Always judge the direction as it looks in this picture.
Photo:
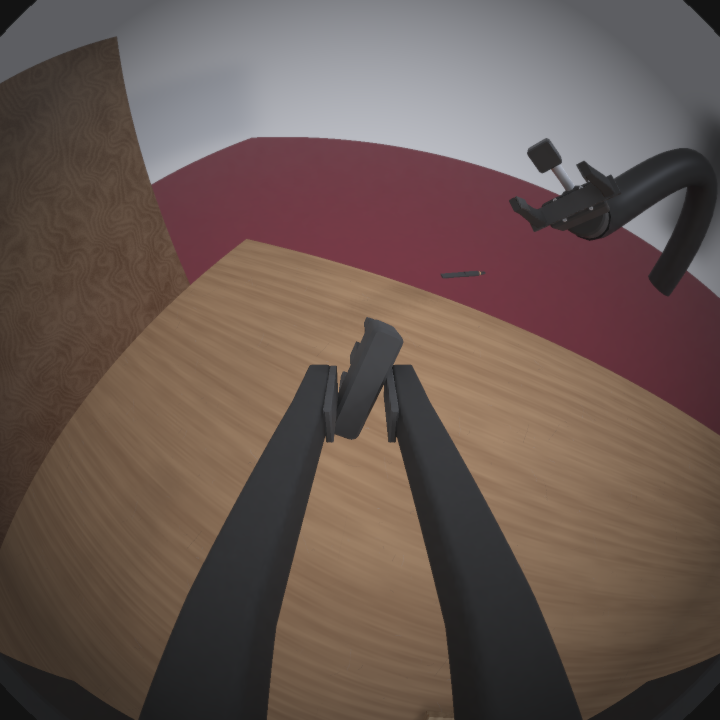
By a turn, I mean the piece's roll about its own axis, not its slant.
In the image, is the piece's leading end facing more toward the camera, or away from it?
Away
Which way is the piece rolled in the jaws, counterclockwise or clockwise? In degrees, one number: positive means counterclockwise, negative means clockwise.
-23.3
